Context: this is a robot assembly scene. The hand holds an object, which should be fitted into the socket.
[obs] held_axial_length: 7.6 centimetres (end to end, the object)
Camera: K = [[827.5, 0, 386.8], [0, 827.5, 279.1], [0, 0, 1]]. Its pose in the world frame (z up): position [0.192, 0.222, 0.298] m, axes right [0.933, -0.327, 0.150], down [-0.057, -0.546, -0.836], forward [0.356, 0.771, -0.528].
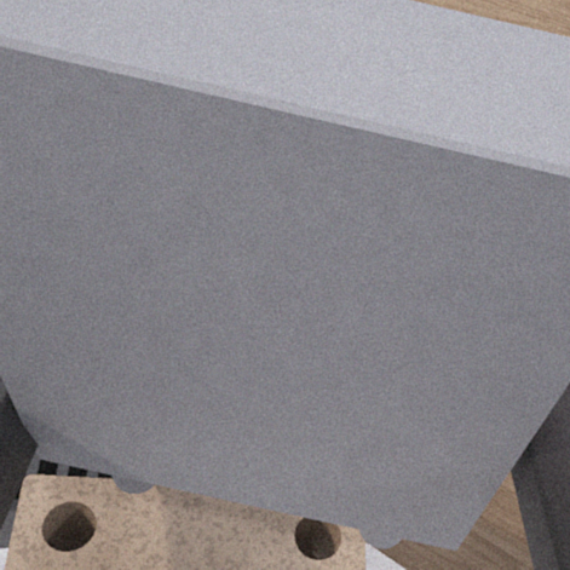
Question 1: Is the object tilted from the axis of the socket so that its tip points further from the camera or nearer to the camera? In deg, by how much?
further, 2°
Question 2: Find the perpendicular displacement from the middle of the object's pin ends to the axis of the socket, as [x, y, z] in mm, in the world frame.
[-7.6, -0.5, -0.2]
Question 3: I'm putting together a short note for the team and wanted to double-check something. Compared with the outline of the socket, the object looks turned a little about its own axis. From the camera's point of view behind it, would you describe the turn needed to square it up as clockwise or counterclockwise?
Counterclockwise
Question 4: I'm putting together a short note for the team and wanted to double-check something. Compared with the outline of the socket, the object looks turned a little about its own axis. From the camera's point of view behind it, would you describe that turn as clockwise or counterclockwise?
Clockwise
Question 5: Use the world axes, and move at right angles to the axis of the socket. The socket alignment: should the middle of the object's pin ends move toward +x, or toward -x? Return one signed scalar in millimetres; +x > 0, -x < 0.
-7.6
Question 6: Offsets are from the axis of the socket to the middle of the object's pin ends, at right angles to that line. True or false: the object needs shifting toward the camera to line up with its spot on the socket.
True
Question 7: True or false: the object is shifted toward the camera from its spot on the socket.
False
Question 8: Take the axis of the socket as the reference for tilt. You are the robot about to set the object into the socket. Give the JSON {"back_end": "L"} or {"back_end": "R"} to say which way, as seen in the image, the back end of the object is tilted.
{"back_end": "L"}
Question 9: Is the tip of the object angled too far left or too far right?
Too far right
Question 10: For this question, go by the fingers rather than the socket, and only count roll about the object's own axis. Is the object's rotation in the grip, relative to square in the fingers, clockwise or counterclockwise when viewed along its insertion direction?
Clockwise
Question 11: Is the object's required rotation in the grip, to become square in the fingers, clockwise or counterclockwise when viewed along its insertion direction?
Counterclockwise
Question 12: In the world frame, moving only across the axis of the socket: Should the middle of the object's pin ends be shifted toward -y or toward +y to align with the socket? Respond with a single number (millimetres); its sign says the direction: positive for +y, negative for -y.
-0.5
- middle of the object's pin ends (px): [259, 500]
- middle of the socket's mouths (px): [198, 531]
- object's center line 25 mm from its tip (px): [265, 415]
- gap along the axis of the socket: 6.9 mm
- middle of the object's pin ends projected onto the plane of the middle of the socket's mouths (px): [252, 518]
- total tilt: 7°
